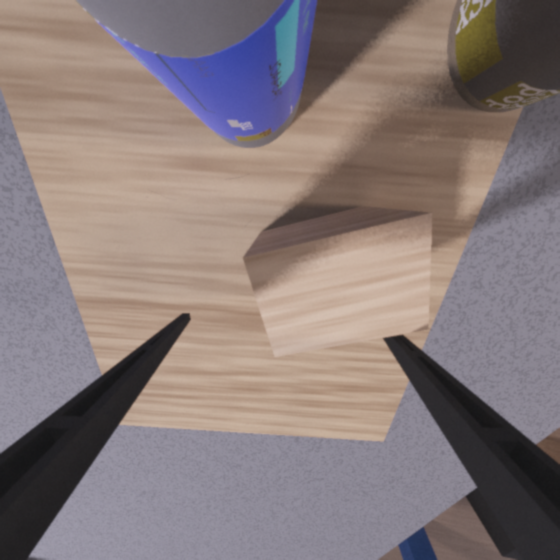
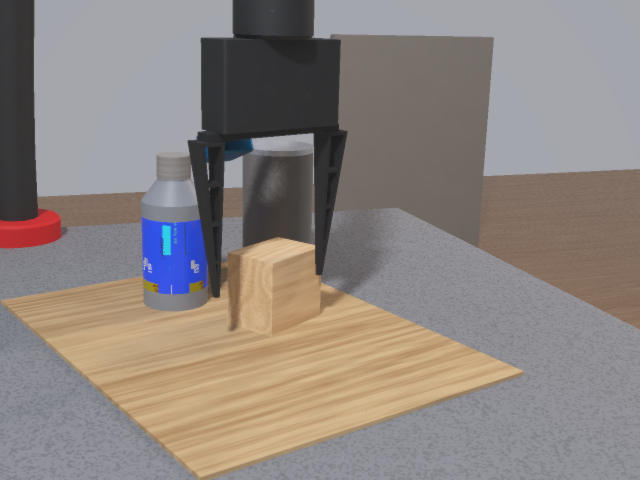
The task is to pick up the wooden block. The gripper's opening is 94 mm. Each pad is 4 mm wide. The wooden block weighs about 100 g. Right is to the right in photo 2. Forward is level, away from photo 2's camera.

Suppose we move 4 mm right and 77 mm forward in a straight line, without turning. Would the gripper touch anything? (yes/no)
yes
